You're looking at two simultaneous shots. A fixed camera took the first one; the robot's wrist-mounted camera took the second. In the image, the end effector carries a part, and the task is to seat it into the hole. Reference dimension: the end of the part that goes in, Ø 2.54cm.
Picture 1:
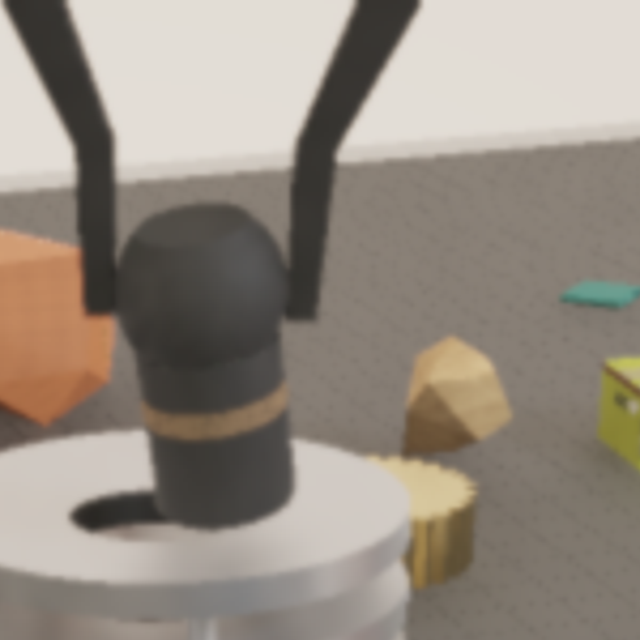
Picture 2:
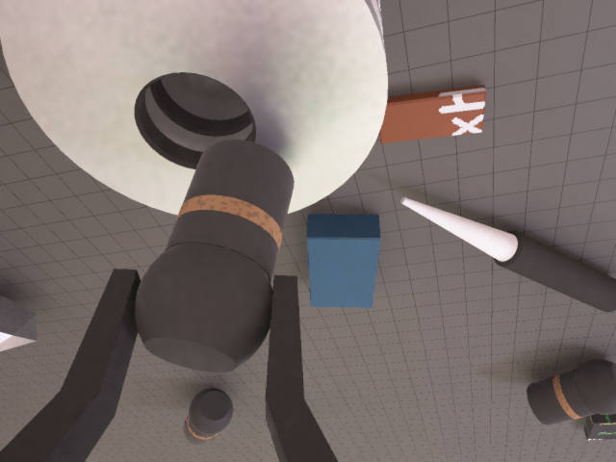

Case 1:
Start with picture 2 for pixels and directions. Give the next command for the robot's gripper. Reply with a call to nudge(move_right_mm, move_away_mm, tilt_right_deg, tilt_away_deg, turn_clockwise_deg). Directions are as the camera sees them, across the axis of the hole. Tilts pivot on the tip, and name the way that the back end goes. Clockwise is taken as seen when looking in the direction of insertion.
nudge(-15.6, -5.7, 5, -9, 0)
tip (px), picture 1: [227, 499]
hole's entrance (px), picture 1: [152, 514]
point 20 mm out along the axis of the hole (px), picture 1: [151, 406]
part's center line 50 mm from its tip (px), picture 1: [192, 226]
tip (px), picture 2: [248, 172]
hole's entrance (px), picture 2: [195, 126]
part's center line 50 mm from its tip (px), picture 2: [191, 354]
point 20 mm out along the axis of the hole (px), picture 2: [179, 180]
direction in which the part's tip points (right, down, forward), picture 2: [0.17, -0.83, 0.54]
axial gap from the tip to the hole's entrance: 5.7 mm
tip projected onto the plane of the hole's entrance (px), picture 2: [250, 157]
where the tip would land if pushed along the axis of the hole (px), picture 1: [227, 530]
